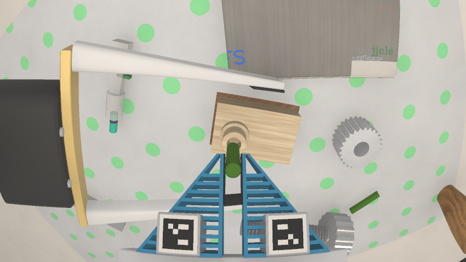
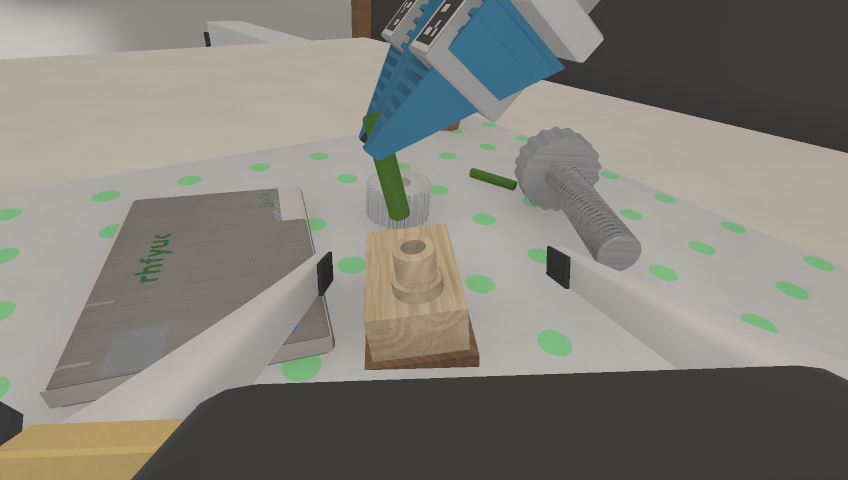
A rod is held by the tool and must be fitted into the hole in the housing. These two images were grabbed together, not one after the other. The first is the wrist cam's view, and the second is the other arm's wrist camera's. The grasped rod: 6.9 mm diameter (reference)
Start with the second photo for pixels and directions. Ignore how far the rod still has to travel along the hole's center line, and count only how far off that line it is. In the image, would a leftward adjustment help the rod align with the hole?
No
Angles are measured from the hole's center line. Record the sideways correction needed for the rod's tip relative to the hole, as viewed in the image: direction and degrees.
Left, 6.2°
